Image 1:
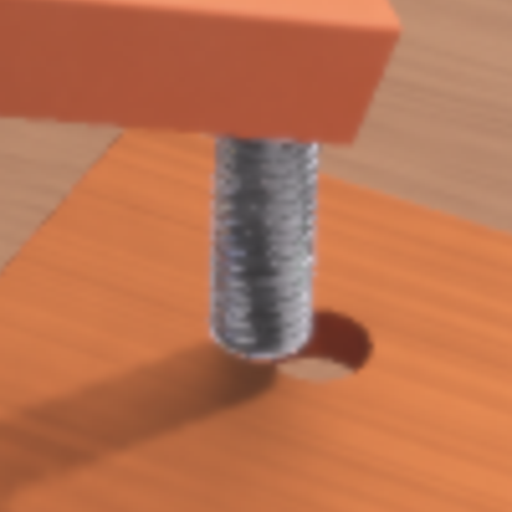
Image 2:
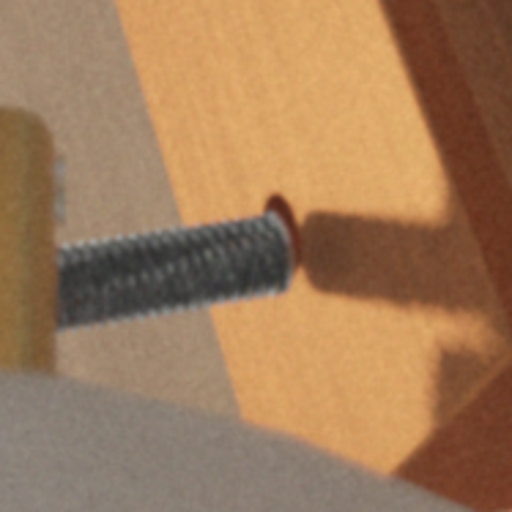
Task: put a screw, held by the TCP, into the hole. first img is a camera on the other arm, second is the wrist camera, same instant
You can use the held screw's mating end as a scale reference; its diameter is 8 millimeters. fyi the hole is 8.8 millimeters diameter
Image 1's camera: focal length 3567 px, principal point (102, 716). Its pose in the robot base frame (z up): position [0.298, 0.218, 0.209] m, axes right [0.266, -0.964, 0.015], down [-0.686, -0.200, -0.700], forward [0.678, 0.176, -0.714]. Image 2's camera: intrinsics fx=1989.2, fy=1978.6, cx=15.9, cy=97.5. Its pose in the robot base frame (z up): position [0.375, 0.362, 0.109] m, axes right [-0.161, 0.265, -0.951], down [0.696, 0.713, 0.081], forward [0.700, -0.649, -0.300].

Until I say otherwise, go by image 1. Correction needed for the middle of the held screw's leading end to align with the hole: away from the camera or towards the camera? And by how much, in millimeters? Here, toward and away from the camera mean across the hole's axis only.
2 mm away
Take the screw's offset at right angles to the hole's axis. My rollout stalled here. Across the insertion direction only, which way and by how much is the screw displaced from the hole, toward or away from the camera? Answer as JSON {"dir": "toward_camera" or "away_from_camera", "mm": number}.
{"dir": "toward_camera", "mm": 2}
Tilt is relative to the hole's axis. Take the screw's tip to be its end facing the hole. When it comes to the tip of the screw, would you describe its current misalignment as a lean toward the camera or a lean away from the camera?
Toward
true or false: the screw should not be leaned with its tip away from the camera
false
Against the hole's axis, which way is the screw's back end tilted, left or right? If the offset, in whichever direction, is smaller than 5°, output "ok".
ok
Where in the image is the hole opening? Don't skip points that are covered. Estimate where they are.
(316, 344)
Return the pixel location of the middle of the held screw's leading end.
(259, 332)
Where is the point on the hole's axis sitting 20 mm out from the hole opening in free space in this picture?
(332, 135)
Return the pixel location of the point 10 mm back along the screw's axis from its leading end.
(263, 225)
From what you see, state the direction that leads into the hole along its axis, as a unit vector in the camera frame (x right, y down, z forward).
[-0.01, 0.70, 0.71]
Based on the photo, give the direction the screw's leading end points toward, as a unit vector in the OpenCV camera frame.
[0.00, 0.73, 0.68]
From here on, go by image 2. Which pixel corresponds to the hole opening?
(280, 238)
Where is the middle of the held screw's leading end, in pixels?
(278, 253)
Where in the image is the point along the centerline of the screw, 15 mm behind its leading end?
(124, 278)
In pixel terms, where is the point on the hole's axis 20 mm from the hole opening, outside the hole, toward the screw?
(80, 260)
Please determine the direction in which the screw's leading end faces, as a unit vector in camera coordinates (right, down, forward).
[0.95, -0.13, 0.29]
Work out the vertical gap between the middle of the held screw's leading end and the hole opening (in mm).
3
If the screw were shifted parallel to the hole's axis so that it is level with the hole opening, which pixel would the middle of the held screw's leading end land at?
(303, 250)
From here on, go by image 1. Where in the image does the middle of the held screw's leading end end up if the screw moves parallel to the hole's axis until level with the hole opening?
(258, 357)
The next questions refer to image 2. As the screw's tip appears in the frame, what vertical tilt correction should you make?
Tip tilted down
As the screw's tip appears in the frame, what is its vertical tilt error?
Tip tilted up
